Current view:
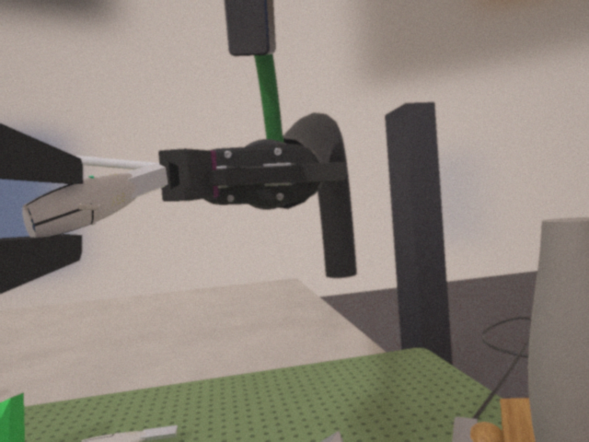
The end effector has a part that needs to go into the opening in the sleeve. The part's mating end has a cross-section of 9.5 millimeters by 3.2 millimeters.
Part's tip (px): [163, 175]
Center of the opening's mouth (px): [174, 175]
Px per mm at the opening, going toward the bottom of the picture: 2.5
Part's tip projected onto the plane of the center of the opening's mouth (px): [179, 175]

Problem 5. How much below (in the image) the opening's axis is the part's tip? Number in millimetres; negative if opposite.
-0.1

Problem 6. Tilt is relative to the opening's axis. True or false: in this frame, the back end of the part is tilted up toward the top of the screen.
False

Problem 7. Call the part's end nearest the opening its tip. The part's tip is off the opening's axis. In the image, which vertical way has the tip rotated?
Up

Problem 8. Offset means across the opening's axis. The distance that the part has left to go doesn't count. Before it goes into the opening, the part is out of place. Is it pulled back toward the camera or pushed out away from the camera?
Pulled back
